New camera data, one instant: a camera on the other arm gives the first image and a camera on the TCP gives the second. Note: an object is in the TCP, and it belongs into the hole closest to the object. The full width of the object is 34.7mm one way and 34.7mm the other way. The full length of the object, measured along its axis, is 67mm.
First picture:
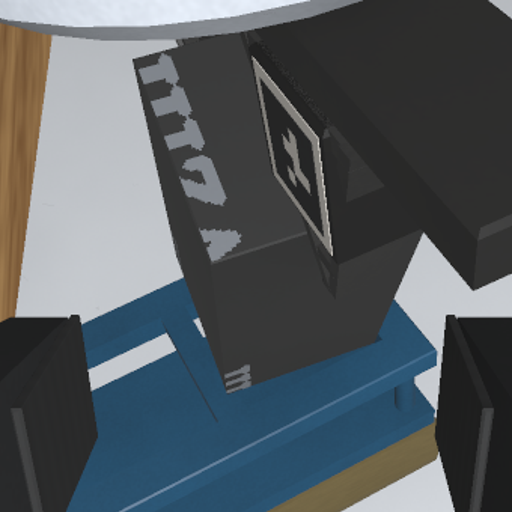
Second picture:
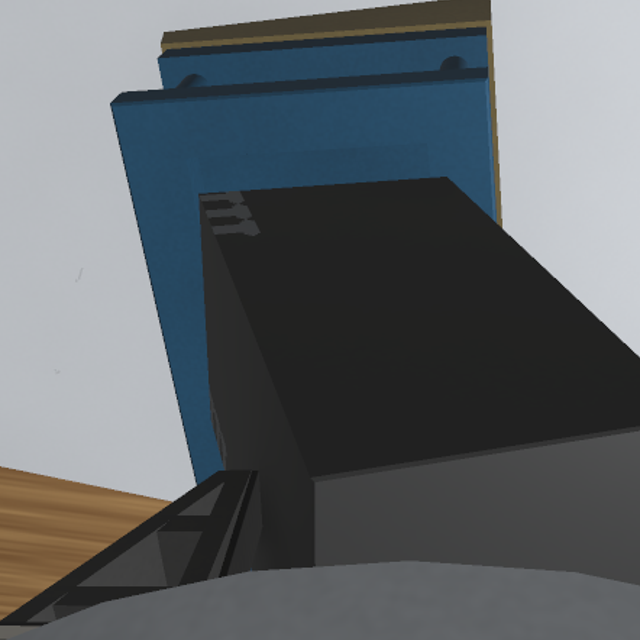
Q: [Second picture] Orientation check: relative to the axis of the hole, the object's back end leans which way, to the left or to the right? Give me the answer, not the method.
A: Right
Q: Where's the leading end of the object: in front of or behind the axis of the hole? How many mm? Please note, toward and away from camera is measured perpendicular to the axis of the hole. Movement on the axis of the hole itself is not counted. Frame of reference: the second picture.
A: 0.0 mm
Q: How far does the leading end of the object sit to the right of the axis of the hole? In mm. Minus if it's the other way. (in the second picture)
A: 2.4
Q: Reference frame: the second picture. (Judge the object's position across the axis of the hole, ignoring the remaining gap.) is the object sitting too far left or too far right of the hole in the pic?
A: too far right
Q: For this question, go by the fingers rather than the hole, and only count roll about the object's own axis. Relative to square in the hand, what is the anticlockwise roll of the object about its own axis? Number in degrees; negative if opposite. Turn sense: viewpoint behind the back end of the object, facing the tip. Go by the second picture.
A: -5
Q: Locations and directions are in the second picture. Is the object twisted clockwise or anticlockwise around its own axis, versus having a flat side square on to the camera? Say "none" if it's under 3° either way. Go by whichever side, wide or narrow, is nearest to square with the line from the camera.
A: Clockwise
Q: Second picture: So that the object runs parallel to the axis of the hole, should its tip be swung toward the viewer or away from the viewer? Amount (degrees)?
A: 8° toward
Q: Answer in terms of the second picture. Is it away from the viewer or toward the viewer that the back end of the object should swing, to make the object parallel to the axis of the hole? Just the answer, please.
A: Away
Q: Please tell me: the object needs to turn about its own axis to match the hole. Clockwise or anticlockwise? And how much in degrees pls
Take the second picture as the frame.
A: 7° anticlockwise
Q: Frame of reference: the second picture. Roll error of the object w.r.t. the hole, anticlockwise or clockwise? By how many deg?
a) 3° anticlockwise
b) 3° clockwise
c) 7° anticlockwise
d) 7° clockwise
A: d
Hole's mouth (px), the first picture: (280, 322)
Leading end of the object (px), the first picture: (274, 299)
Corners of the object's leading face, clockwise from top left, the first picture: (176, 256), (317, 212), (373, 343), (227, 394)
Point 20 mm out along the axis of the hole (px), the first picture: (267, 264)
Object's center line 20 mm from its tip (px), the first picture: (276, 262)
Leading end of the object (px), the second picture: (326, 298)
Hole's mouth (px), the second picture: (321, 260)
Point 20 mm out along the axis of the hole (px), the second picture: (301, 324)
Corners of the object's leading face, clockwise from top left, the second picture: (198, 192), (446, 175), (435, 388), (210, 418)
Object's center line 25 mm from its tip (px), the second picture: (374, 382)
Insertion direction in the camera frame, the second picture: [0.04, -0.46, 0.89]
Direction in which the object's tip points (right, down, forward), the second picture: [-0.32, -0.41, 0.86]
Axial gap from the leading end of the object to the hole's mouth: 11.0 mm
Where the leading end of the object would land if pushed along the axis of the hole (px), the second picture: (336, 265)
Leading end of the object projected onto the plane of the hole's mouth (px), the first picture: (281, 330)
